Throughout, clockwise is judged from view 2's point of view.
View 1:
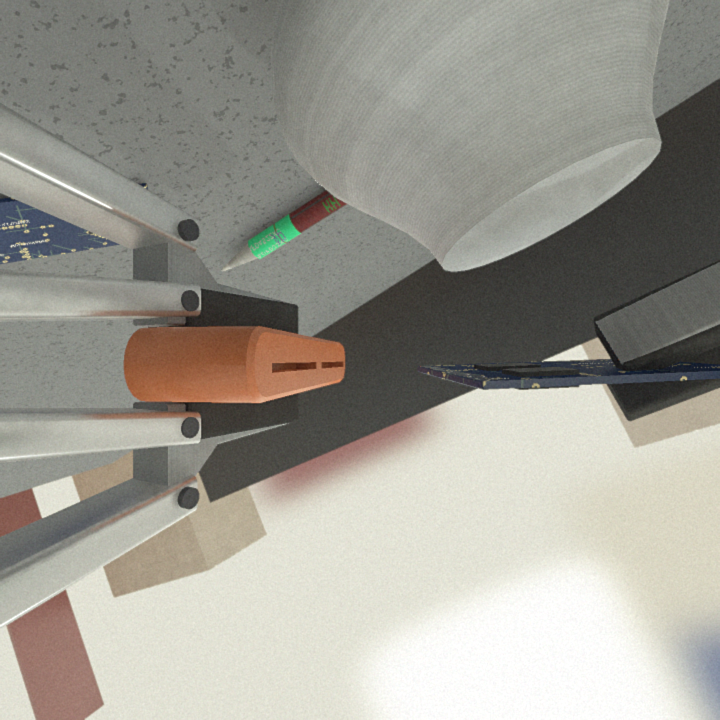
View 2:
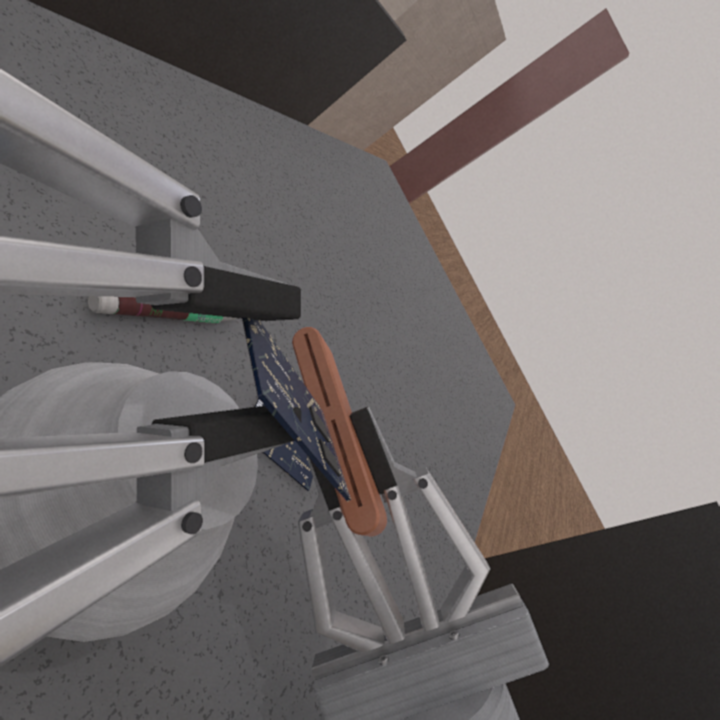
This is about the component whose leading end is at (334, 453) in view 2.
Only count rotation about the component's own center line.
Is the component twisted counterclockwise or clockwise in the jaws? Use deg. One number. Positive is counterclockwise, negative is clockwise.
32
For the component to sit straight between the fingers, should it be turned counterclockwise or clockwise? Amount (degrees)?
Clockwise, 32 degrees
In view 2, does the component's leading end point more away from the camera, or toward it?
Away
